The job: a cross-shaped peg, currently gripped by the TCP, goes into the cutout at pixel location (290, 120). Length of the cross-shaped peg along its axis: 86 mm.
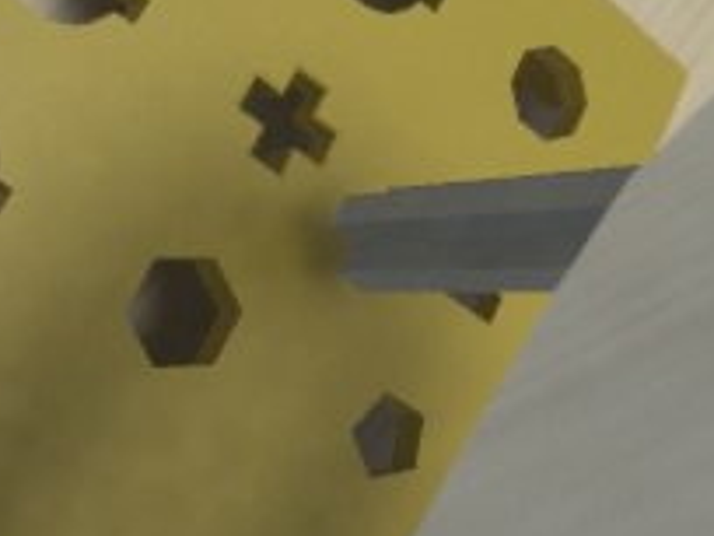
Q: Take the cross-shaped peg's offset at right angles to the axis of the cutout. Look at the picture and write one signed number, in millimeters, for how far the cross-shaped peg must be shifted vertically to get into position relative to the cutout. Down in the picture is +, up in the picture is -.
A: -12 mm
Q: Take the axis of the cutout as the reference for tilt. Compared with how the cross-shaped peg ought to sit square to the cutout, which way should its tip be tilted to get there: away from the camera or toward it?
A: Toward it
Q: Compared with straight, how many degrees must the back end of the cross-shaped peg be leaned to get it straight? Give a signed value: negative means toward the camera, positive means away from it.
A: +3°
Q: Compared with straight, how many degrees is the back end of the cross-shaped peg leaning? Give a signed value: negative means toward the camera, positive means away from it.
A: -3°
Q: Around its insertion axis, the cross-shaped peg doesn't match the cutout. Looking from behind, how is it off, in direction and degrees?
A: Clockwise by 4°
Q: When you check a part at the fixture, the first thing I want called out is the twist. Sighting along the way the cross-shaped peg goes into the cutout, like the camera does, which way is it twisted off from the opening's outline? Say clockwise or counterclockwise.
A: clockwise
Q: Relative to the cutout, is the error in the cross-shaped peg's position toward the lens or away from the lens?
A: Away from the lens
